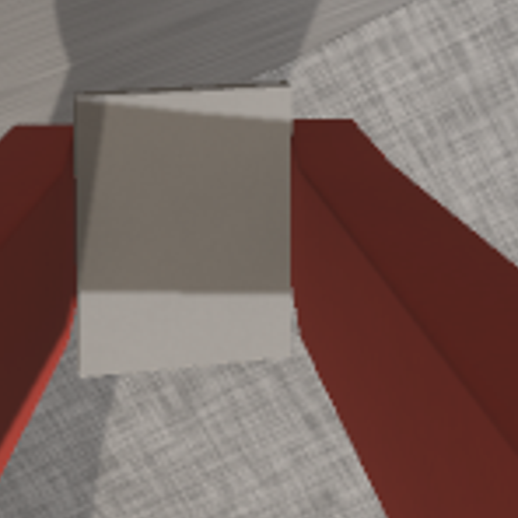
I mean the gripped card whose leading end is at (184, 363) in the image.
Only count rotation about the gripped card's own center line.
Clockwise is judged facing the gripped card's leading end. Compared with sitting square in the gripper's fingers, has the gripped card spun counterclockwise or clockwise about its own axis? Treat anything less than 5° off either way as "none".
Clockwise
